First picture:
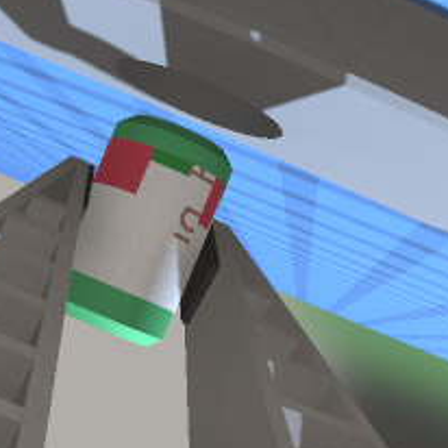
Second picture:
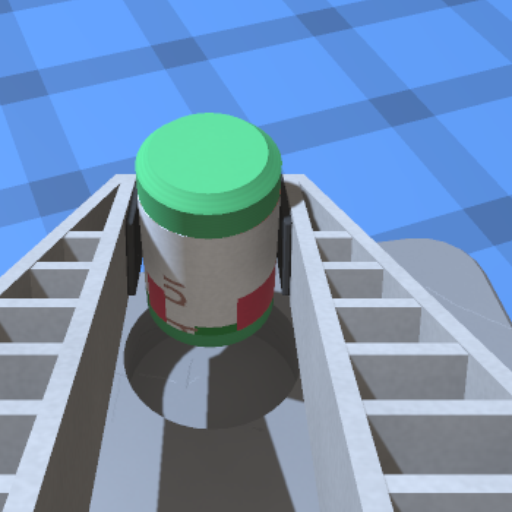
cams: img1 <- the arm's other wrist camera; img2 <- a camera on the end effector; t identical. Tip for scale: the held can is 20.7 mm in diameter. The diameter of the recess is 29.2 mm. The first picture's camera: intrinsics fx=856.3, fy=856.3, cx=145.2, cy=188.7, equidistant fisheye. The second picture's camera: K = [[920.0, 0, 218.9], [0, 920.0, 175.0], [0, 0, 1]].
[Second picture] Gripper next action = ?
Tilt the held can's back end 3° away from the viewer, pivoting on its leading end. Move the held can 6 mm toward the viewer. Then push it straight in.
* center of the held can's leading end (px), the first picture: x=179, y=136
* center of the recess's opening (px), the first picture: x=198, y=100
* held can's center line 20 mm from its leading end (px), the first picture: x=132, y=248
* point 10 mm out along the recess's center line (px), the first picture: x=173, y=157
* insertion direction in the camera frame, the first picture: [0.40, -0.91, 0.08]
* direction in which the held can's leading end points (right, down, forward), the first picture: [0.39, -0.91, 0.13]
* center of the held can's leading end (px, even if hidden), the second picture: x=210, y=302
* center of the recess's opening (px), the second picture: x=212, y=352
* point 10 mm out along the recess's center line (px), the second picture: x=212, y=312
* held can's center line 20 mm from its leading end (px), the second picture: x=209, y=219
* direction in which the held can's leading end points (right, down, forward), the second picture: [0.00, 0.72, 0.69]
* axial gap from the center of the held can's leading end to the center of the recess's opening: 6 mm
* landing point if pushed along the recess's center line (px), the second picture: x=210, y=325
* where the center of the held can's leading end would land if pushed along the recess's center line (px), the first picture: x=192, y=105
